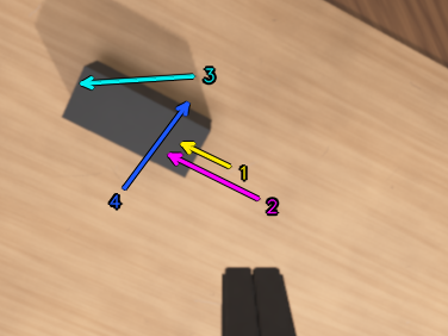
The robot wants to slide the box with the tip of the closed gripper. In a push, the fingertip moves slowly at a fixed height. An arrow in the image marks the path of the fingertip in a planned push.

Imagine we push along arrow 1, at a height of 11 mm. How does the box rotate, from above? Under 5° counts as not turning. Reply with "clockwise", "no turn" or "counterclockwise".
no turn
